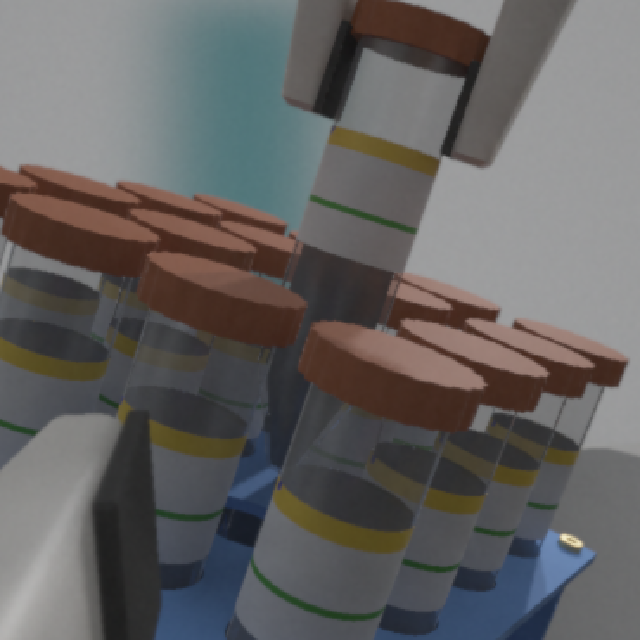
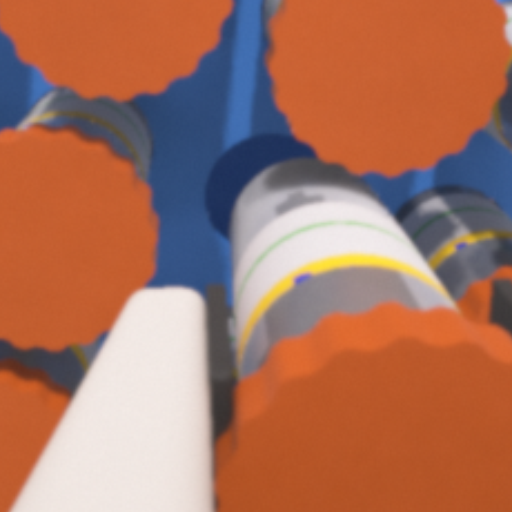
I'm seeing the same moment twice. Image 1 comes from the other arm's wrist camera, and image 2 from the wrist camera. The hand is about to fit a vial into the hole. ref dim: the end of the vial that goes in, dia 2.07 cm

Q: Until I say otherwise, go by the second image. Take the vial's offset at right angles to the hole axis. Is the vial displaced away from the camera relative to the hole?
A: No

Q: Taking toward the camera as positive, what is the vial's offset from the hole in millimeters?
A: 1.9 mm

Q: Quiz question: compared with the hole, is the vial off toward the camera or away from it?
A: Toward it

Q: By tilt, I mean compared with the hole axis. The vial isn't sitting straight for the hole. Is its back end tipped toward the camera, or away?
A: Toward

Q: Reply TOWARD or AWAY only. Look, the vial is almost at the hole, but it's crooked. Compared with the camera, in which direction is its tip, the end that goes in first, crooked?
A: AWAY

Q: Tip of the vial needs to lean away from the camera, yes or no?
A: No

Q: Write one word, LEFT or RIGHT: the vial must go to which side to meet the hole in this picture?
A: LEFT

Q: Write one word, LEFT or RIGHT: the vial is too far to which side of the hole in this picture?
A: RIGHT
